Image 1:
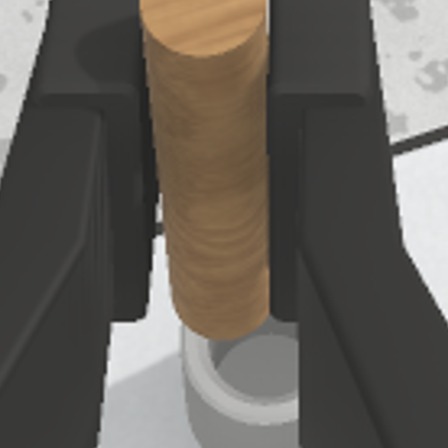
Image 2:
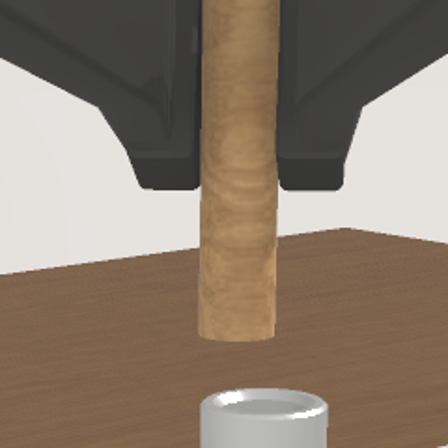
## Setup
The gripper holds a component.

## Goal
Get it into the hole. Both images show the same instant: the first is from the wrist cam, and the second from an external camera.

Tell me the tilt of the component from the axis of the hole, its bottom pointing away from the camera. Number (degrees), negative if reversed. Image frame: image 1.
-0.2
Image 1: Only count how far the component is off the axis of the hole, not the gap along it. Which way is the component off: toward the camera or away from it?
Away from the camera, 0.8 mm.
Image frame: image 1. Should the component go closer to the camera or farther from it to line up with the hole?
Closer
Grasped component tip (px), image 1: (223,287)
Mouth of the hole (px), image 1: (266,333)
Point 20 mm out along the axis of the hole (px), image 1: (261,217)
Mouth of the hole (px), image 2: (264,401)
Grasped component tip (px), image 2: (236,334)
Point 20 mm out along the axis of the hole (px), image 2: (268,216)
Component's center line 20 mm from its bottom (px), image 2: (239,145)
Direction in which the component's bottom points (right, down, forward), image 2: [0.01, 0.95, 0.32]
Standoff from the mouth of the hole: 0.0073 m
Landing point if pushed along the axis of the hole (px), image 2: (235,399)
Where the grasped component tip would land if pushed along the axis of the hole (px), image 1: (226,327)
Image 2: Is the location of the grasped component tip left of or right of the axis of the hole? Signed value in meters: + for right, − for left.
-0.0031
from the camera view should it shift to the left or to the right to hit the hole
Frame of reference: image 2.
to the right
